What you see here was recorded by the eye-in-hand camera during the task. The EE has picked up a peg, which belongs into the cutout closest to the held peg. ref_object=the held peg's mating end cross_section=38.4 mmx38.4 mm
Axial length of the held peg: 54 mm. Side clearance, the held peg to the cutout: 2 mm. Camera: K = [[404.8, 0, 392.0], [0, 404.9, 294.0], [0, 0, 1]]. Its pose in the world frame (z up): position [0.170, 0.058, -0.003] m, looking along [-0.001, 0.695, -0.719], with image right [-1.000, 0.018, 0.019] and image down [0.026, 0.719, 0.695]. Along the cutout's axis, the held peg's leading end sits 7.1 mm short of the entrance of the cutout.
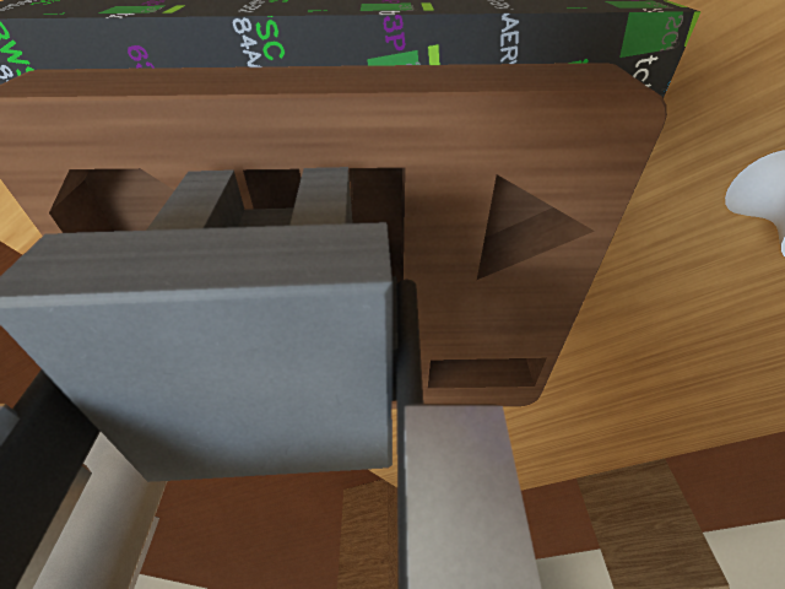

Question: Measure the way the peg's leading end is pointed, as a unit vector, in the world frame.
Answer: [0.04, 0.03, -1.00]
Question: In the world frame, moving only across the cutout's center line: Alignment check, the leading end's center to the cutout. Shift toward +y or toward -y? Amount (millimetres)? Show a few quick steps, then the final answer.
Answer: Move to the right ≈ 13.4 mm, along [-0.95, 0.32, 0.00]
Move away from the viewer ≈ 1.1 mm, along [0.32, 0.95, 0.00]
y: 13.4 × 0.32 + 1.1 × 0.95 = 5.3 mm
=> +y, 5.3 mm
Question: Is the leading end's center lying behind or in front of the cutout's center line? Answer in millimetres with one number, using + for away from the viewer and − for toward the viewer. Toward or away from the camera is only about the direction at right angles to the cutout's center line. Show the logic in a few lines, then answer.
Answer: Leading end at (283, 235), cutout at (332, 235)
Gap along the axis ≈ 7.1 mm
Pushed straight in, it lands at (287, 220)
Its miss has a component of 3.2 px toward the viewer
Scale that way ≈ 2.79 px/mm
Offset = 3.2 / 2.79 = 1.1 mm
=> -1.1
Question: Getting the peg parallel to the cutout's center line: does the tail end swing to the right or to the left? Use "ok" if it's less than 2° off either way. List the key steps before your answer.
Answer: Leading end at (283, 235)
50 mm back along its center line: (244, 388)
If it were straight, that would be at (236, 394)
The difference has a component of 7.4 px to the right
At about 5.69 px/mm, that's 7.4 / 5.69 = 1.3 mm
Its tail end leans asin(1.3 / 50) = 1° that way, so its leading end points to the left
=> ok
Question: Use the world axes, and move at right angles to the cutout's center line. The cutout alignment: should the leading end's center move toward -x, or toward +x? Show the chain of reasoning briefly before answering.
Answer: Move to the right ≈ 13.4 mm, along [-0.95, 0.32, 0.00]
Move away from the viewer ≈ 1.1 mm, along [0.32, 0.95, 0.00]
x: 13.4 × -0.95 + 1.1 × 0.32 = -12.4 mm
=> -x
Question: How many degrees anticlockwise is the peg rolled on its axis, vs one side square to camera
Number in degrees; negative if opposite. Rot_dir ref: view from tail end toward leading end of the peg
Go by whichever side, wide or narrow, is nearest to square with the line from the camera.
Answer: 22
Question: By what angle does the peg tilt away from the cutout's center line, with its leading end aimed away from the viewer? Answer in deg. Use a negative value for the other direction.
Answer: 3
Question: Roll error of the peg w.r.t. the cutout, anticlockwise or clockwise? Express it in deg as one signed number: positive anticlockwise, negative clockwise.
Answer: 0
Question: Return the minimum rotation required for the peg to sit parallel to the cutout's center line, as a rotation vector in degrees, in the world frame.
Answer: [-2, 2, 0]
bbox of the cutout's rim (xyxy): [246, 167, 405, 288]
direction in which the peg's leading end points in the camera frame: [-0.06, -0.67, 0.74]
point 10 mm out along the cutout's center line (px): (329, 256)
